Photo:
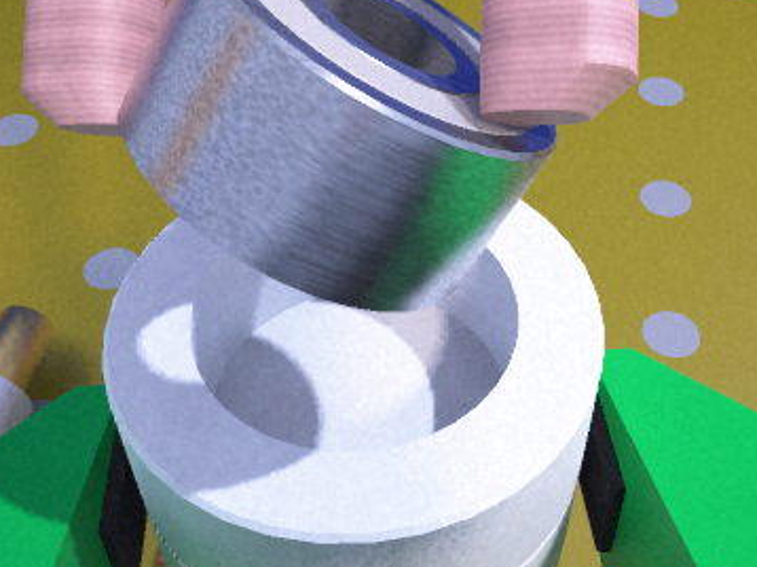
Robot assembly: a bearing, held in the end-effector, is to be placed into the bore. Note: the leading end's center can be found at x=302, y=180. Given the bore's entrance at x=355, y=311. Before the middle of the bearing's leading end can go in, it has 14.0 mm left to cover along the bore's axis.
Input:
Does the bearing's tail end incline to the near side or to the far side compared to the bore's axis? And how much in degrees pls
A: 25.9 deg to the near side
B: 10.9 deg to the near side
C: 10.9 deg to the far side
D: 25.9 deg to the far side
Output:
C
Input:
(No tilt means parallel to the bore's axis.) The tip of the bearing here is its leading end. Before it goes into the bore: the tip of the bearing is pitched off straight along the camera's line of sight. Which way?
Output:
Toward the lens
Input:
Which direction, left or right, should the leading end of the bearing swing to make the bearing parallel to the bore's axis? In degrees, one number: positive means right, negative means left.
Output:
31.3
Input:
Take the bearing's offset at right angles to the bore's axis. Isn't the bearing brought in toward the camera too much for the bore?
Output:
Yes
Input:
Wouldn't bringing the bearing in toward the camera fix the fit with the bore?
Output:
No
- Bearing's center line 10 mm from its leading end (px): x=383, y=41
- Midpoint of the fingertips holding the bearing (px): x=304, y=124
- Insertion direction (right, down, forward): [-0.01, 0.72, 0.69]
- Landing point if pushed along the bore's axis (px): x=317, y=331
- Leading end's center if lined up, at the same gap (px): x=346, y=160
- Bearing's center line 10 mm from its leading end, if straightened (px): x=288, y=39
